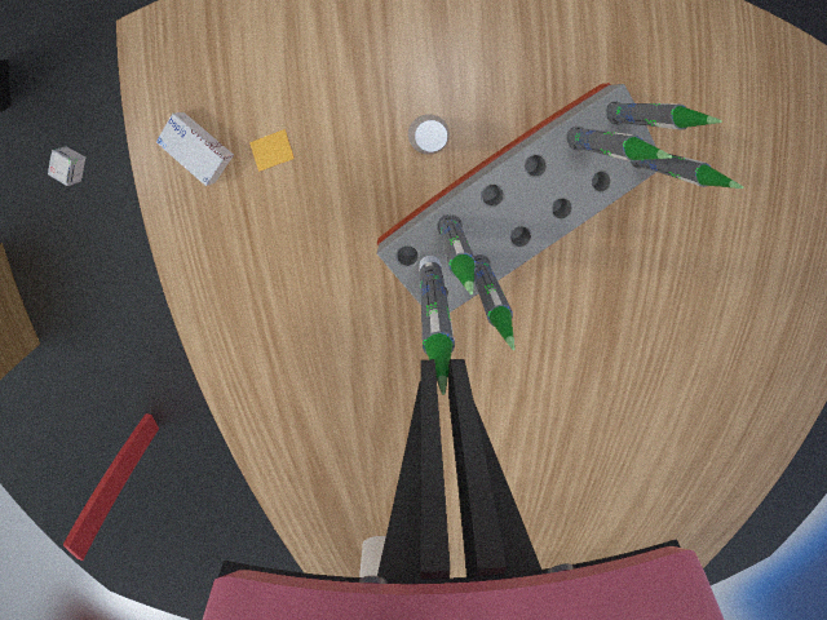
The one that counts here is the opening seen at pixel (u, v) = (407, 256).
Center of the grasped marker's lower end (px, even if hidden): [430, 265]
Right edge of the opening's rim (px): [418, 256]
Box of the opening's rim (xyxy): [397, 246, 418, 266]
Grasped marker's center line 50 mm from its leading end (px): [434, 301]
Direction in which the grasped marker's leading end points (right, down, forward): [0.00, -0.46, 0.89]
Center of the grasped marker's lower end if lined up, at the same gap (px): [407, 265]
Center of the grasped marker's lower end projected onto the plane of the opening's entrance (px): [429, 255]
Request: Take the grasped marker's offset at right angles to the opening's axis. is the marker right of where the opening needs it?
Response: yes
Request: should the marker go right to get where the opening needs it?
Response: no
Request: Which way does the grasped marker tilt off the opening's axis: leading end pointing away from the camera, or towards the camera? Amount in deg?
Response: 0°
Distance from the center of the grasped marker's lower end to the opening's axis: 13.9 mm
